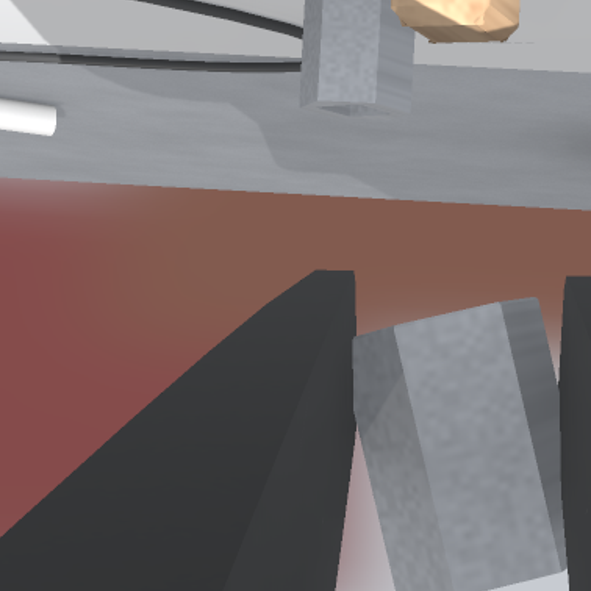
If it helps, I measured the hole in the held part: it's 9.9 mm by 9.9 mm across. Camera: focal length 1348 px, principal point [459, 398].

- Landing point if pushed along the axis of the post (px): [454, 45]
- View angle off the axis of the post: 77 degrees

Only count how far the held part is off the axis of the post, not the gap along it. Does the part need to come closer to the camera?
Yes.

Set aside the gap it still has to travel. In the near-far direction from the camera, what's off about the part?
It's too far from the camera.

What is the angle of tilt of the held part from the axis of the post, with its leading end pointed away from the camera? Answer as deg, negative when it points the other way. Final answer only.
+1
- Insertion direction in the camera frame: [0.06, -1.00, -0.04]
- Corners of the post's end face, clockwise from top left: [399, 25], [481, 22], [508, 43], [430, 44]
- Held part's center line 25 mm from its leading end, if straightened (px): [423, 575]
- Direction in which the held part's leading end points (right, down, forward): [-0.22, -0.97, -0.03]
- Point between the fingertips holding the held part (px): [458, 350]

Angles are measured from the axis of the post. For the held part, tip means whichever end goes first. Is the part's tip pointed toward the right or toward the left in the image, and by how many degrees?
Toward the left, 16°

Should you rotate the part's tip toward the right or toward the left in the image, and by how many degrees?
Toward the right, 16°
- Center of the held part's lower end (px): [438, 318]
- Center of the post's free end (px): [454, 34]

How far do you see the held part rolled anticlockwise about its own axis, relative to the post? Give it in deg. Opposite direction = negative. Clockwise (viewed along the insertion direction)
+4

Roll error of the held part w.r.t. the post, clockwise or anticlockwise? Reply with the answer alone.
Anticlockwise
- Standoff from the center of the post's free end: 26.1 mm
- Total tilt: 16 degrees
